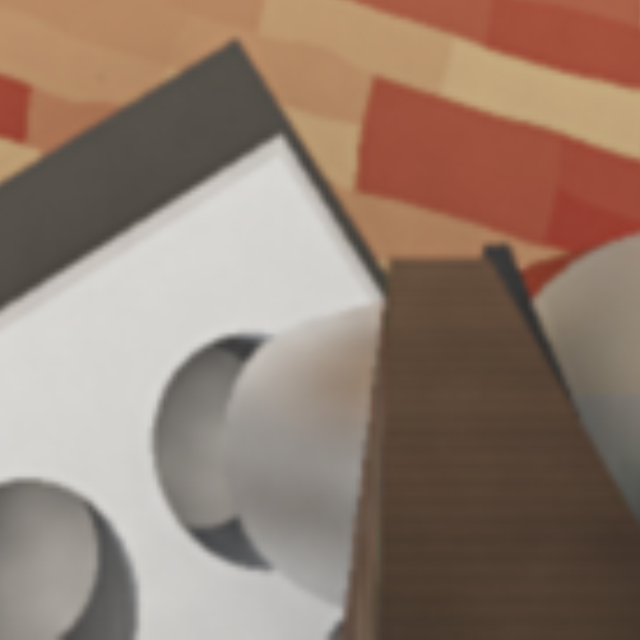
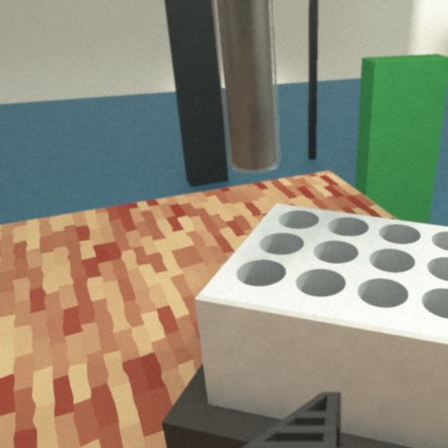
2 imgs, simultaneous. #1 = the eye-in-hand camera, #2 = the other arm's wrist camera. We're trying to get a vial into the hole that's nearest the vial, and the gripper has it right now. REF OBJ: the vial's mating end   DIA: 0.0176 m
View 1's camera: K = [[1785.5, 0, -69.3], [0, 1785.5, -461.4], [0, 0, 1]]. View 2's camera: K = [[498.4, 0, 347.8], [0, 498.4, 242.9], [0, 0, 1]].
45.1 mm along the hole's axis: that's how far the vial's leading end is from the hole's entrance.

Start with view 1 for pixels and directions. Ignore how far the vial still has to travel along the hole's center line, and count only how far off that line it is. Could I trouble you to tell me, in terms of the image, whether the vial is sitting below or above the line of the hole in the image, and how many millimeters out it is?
Above, 1.1 mm
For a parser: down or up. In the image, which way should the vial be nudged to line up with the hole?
down
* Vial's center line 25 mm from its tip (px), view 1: (446, 466)
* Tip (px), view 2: (254, 164)
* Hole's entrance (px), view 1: (258, 448)
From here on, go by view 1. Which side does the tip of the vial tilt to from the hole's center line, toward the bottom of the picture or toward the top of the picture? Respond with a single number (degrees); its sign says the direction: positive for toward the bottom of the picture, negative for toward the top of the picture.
1
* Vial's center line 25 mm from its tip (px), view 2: (249, 90)
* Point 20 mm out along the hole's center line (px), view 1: (297, 458)
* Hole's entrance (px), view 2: (261, 272)
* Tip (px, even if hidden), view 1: (350, 456)
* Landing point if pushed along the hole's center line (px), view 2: (260, 274)
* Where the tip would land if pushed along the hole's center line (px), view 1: (248, 434)
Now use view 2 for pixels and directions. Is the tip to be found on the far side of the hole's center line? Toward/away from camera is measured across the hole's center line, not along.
No
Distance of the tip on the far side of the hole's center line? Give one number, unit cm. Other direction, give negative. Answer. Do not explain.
-0.13
